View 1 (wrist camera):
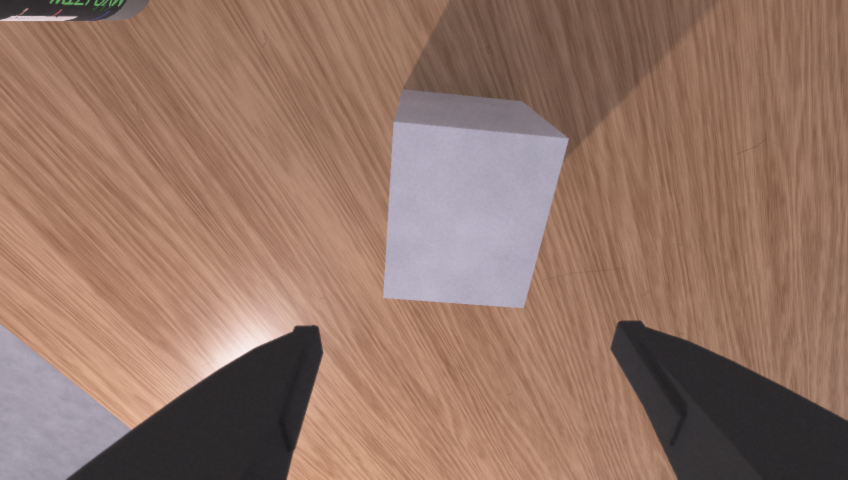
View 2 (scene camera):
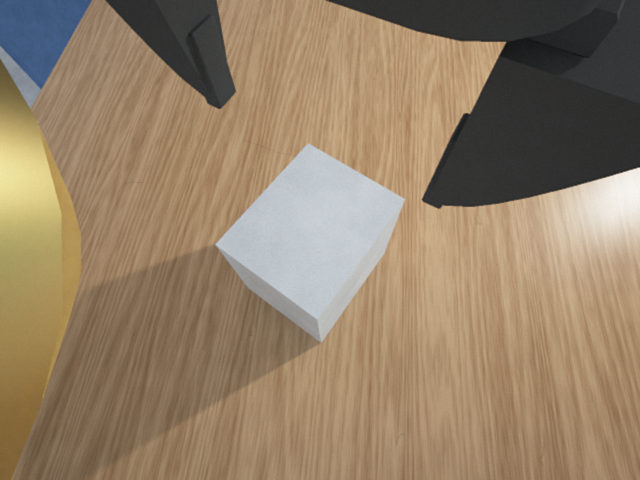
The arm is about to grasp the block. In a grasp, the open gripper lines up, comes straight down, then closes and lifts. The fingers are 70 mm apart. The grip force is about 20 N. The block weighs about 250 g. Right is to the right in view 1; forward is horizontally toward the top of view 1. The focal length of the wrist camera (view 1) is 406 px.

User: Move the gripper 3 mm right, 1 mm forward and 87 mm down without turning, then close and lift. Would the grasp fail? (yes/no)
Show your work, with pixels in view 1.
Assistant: Open fingertips: (371, 197) and (535, 194)
Their height above the table: 40 mm
Way in: clear.
The fingers overlap it by 29 mm from their tips.
Width at the pads: 57 mm
Once gripped, the pads press on it about 5° from head-on.
Weight: about 250 g
Center of mass: (458, 191), 1 mm horizontally from the middle of where it's gripped
The pads can hold that.
Answer: no

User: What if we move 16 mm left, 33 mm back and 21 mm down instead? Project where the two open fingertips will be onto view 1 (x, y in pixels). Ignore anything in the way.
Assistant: (299, 371) and (515, 368)

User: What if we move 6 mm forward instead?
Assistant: (318, 319) and (618, 315)

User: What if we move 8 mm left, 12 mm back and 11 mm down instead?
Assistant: (306, 343) and (557, 339)

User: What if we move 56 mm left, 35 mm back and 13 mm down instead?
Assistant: (163, 395) and (389, 392)

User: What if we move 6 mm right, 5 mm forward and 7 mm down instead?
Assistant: (350, 305) and (630, 301)

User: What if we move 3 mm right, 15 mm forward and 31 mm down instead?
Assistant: (350, 226) and (591, 222)

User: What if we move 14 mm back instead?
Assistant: (328, 381) and (600, 377)

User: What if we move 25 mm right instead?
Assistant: (426, 338) and (717, 334)
